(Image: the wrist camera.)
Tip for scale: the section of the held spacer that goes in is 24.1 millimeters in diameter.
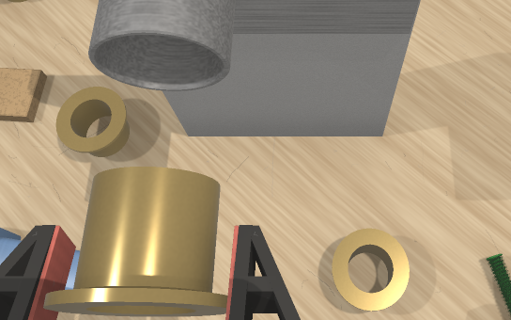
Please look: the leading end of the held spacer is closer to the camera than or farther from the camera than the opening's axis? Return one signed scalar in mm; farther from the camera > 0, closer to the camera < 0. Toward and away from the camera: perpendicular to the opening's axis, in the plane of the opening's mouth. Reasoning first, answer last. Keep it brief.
Leading end at [158, 184], opening at [160, 64]
Gap along the axis ≈ 27.3 mm
Pushed straight in, it lands at [174, 58]
Its miss has a component of 7.8 px closer to the camera
Scale that way ≈ 1.94 px/mm
Offset = 7.8 / 1.94 = 4.0 mm
Answer: -4.0
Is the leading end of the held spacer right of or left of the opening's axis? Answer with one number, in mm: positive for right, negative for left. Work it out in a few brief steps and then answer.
Leading end at [158, 184], opening at [160, 64]
Gap along the axis ≈ 27.3 mm
Pushed straight in, it lands at [174, 58]
Its miss has a component of 12.5 px right
Scale that way ≈ 4.69 px/mm
Offset = 12.5 / 4.69 = 2.7 mm
Answer: +2.7
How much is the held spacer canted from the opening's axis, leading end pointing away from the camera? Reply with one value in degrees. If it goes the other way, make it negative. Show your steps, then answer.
Leading end at [158, 184]
20 mm back along its center line: [143, 295]
If it were straight, that would be at [143, 295]
The difference has a component of 0.1 px closer to the camera
At about 0.54 px/mm, that's 0.1 / 0.54 = 0.2 mm
Its back end leans asin(0.2 / 20) = 1° that way, so its leading end points farther from the camera
Answer: +1
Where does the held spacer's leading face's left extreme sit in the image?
[93, 179]
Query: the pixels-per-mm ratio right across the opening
4.7
